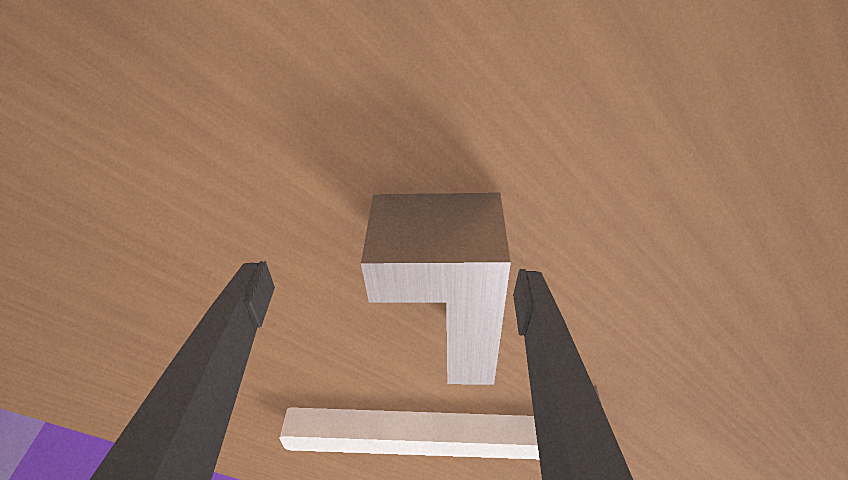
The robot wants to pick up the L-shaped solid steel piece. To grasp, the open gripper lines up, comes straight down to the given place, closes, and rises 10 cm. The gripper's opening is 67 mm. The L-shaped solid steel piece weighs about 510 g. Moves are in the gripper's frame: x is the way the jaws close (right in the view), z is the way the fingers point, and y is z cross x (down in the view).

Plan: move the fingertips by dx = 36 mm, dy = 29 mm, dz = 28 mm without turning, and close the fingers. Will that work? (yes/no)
no
